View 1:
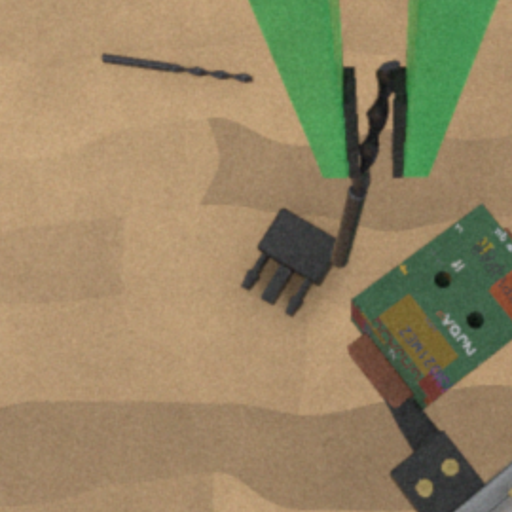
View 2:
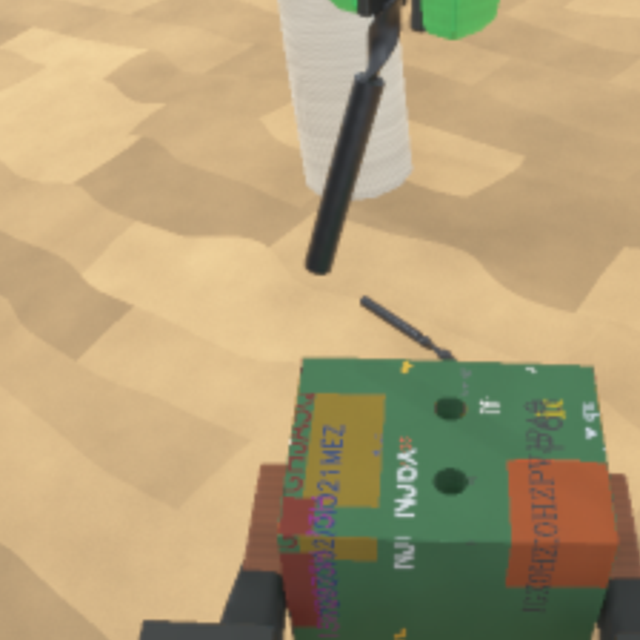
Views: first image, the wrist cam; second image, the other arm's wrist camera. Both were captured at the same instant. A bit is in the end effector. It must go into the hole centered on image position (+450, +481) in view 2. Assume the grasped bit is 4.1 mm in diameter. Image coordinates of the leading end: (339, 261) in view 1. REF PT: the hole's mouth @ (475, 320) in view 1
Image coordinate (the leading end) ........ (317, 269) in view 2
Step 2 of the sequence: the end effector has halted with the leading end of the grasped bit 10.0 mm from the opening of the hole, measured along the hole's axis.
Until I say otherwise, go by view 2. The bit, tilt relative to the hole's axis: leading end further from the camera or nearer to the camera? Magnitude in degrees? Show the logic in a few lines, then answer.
If it were straight, the bit would be seen about 53° from end-on
It's seen about 59° from end-on
Its back end leans 59 - 53 = 6° further from the camera, so its leading end points nearer to the camera
Answer: nearer, 6 deg

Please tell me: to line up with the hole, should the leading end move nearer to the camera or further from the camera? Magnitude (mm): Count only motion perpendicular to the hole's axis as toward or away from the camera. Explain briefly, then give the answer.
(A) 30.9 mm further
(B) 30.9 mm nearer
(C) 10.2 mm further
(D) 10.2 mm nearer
View 2: leading end at (317, 269), hole at (450, 481)
View 1: leading end at (339, 261), hole at (475, 320)
Let g be the gap along the axis, d the offset away from view 2's camera, and s the offset to the right in view 2
s ≈ -17.7 mm
In view 2 it looks 28.4 mm out along the axis: 0.65 g + 0.76 d + 0.08 s = 28.4
In view 1 it looks -33.1 mm across the axis (right is positive): -0.99 d + 0.14 s = -33.1
Solving: g = 9.7 mm, d = 30.9 mm
Answer: B

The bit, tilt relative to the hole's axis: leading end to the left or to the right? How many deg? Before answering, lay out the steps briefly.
Leading end at (317, 269)
30 mm back along its center line: (371, 75)
If it were straight, that would be at (308, 79)
The difference has a component of 61.3 px to the right
At about 7.96 px/mm, that's 61.3 / 7.96 = 7.7 mm
Its back end leans asin(7.7 / 30) = 15° that way, so its leading end points to the left
Answer: left, 15 deg
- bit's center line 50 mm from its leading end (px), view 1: (373, 128)
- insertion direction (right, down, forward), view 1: [-0.07, 0.23, 0.97]
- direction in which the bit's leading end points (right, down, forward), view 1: [-0.19, 0.46, 0.87]
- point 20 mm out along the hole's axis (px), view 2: (458, 365)
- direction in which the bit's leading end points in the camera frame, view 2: [-0.30, 0.73, 0.61]
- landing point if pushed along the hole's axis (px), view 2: (319, 323)
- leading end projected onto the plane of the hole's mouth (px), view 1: (339, 271)

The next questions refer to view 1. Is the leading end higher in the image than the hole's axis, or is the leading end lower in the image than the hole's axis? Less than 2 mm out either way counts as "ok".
higher
